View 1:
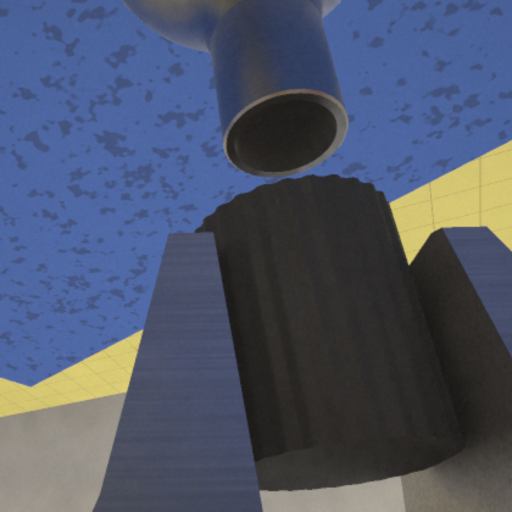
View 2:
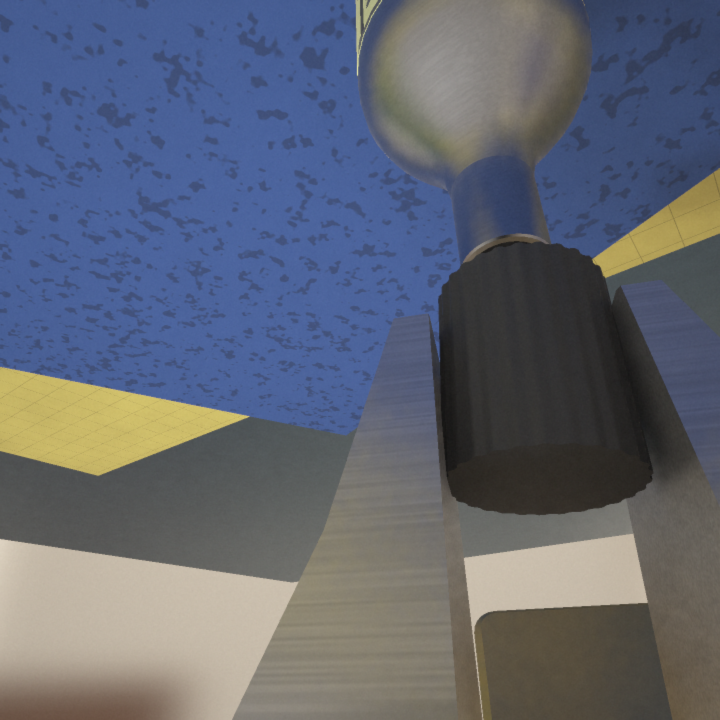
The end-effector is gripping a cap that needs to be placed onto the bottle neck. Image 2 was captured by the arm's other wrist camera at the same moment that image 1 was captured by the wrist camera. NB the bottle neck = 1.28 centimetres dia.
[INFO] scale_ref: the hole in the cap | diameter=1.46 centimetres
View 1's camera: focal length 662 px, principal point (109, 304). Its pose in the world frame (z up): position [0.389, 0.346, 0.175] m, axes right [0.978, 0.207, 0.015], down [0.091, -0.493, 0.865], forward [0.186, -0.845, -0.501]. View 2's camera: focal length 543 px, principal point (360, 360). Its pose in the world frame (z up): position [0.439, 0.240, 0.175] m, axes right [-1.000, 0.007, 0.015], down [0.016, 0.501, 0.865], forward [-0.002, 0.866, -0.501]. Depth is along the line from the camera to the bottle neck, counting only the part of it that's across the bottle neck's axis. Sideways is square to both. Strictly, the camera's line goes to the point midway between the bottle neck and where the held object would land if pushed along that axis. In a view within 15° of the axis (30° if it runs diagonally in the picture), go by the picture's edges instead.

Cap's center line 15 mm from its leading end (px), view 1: (318, 370)
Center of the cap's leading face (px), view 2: (519, 299)
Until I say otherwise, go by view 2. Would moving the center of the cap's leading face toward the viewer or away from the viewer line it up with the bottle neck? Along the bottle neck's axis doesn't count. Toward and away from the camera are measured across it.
Away
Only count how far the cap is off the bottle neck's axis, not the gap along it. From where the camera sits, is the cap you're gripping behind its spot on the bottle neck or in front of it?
In front
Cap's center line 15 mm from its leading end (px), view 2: (532, 405)
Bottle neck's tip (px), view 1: (285, 138)
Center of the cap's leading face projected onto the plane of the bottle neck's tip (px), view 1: (275, 168)
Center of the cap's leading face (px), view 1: (287, 234)
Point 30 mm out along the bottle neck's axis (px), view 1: (339, 410)
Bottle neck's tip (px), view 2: (507, 266)
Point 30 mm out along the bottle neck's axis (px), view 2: (547, 473)
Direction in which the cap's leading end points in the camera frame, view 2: [0.06, -0.84, 0.54]
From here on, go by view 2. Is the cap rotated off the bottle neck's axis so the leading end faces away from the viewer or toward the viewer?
Away
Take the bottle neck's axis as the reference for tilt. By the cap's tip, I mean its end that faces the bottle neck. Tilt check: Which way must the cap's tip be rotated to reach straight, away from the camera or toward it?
The tip must be rotated 4° toward the camera.
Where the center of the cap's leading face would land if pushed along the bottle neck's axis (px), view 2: (508, 245)
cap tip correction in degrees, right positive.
-3
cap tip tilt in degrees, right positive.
3
